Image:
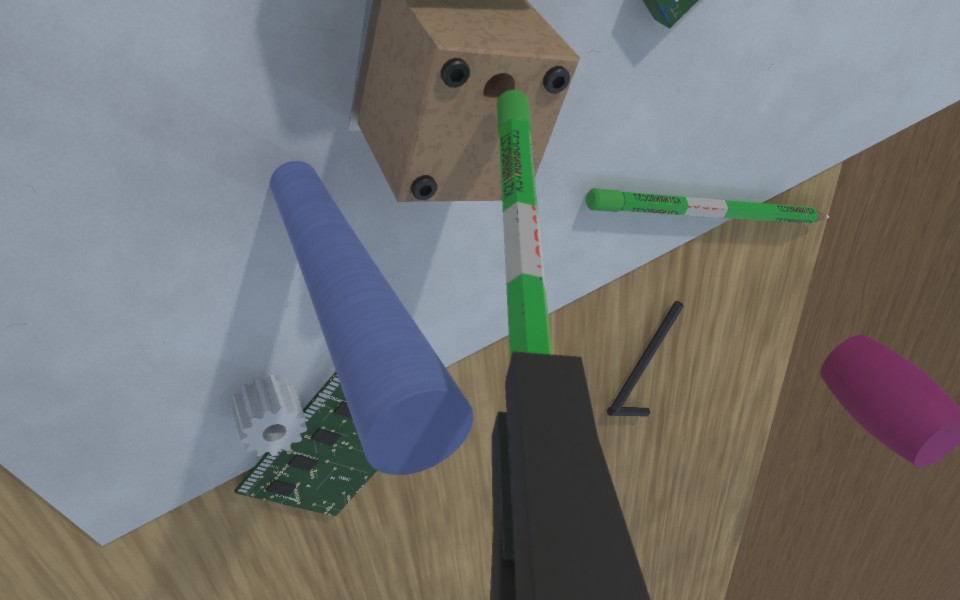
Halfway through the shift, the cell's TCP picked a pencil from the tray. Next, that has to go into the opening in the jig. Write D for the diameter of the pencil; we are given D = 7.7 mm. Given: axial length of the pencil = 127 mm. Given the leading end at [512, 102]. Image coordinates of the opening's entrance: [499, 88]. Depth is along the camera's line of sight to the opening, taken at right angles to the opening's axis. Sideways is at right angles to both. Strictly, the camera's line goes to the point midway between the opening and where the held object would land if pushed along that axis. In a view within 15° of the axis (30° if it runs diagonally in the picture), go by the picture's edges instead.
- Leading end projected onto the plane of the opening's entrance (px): [507, 95]
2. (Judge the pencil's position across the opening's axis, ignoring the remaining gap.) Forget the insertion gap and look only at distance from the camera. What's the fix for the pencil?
Move it toward the camera.
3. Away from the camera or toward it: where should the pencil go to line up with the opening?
Toward it
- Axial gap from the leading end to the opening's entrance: 3.3 mm
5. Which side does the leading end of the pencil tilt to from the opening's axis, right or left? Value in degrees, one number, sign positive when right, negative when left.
+17
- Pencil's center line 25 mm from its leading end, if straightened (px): [558, 161]
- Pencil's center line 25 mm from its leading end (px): [517, 164]
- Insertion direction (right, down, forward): [-0.37, -0.68, 0.63]
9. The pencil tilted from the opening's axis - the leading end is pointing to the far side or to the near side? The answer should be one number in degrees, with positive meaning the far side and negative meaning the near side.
+13
